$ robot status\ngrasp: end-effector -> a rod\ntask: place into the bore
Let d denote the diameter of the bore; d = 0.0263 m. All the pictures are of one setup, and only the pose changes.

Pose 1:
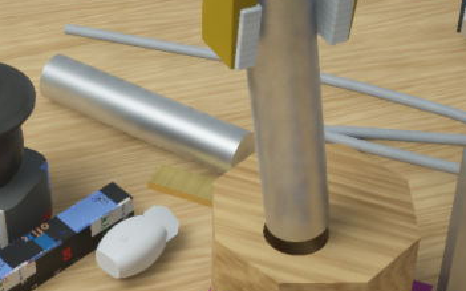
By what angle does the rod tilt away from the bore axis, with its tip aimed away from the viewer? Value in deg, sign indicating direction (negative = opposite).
4.6

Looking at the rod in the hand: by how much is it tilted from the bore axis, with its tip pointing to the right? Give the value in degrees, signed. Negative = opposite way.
6.7

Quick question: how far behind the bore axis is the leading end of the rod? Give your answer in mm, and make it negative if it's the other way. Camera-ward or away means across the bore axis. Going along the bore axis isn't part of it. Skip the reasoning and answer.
0

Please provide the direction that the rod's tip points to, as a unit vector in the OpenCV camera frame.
[0.13, 0.71, 0.70]

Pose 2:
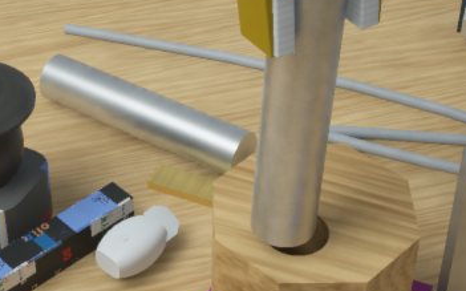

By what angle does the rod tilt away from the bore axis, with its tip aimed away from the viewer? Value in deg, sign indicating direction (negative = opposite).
-1.5

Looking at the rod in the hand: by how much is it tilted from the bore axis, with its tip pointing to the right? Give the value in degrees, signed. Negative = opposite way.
-2.1

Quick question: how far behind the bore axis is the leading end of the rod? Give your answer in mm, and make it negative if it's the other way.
-4

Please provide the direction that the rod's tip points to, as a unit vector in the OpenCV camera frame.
[-0.04, 0.77, 0.64]

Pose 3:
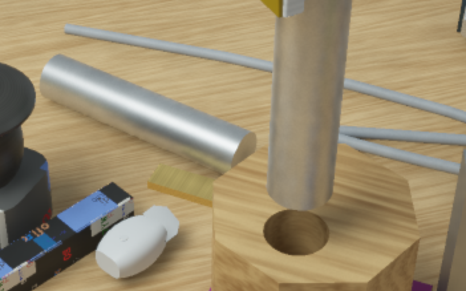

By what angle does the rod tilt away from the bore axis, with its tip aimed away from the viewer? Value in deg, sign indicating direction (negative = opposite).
0.0

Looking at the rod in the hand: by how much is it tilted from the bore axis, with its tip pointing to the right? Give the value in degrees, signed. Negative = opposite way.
0.0

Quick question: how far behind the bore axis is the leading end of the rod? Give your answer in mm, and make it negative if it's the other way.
0

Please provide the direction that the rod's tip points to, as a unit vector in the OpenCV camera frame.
[0.00, 0.76, 0.65]

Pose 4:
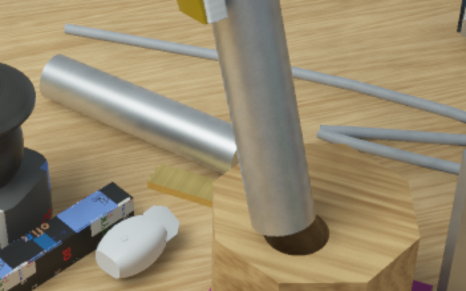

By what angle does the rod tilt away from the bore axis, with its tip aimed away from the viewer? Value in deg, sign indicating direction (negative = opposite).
-12.0

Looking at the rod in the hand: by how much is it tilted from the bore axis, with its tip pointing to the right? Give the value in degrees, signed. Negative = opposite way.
12.2

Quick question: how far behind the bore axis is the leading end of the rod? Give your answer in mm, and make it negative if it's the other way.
-3

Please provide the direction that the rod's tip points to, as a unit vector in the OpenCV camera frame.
[0.19, 0.87, 0.45]

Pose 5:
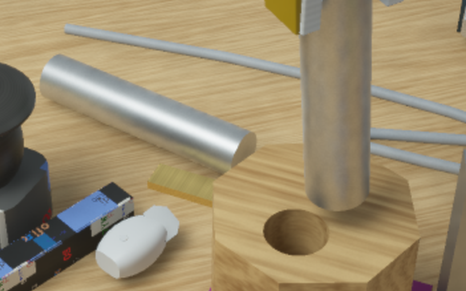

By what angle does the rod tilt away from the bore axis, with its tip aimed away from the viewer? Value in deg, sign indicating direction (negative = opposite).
3.7

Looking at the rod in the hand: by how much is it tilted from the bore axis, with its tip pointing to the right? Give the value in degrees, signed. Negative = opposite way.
4.7

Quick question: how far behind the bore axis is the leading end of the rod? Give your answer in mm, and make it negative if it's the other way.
12

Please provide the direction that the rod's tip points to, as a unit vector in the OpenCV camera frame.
[0.09, 0.72, 0.69]

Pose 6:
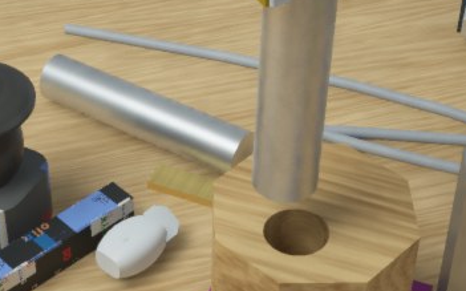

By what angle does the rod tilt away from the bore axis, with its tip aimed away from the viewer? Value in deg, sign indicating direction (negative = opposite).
-0.6

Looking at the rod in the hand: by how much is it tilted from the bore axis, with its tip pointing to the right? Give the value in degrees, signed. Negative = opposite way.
-0.9

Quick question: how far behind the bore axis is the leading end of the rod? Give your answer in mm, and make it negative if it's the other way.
2

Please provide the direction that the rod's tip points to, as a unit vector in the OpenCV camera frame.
[-0.01, 0.76, 0.65]

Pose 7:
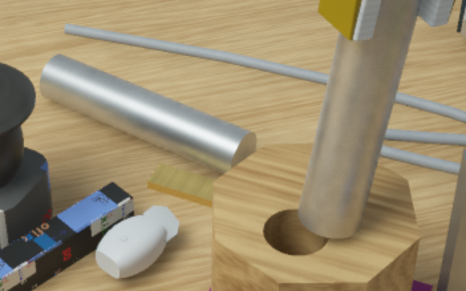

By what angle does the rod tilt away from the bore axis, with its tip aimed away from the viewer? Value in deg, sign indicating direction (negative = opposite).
-5.8

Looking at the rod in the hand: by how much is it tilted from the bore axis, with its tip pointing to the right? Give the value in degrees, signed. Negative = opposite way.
-6.6

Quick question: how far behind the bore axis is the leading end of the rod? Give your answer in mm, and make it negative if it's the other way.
6

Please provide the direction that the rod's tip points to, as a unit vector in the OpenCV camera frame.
[-0.13, 0.80, 0.58]

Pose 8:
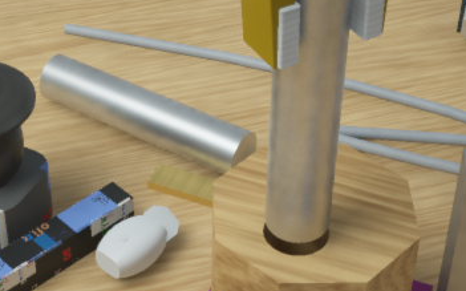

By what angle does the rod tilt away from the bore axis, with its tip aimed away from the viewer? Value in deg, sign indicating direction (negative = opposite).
3.5

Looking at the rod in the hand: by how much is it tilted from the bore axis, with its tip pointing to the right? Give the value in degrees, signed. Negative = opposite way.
0.1

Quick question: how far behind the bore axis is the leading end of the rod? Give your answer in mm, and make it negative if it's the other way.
0

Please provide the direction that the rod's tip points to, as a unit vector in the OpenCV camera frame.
[0.01, 0.72, 0.70]
